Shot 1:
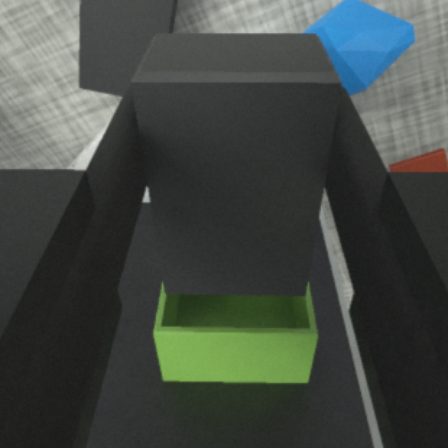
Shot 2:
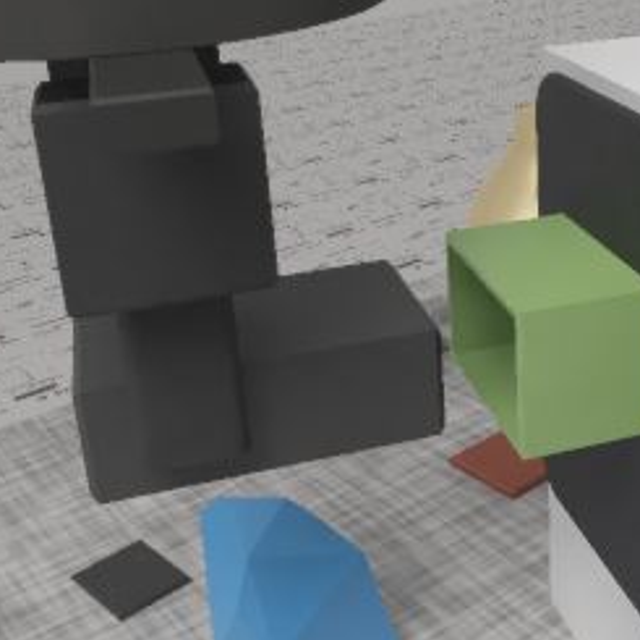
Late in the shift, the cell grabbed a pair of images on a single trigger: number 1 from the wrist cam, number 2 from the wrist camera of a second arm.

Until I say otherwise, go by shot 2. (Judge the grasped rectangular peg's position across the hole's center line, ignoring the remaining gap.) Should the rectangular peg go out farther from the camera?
Yes

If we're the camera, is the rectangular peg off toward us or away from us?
toward us

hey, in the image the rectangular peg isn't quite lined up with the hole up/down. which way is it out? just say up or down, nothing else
up

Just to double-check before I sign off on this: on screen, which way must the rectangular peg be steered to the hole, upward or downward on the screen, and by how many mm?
Downward, 1.6 mm

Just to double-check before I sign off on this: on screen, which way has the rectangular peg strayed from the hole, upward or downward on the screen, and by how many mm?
Upward, 1.6 mm
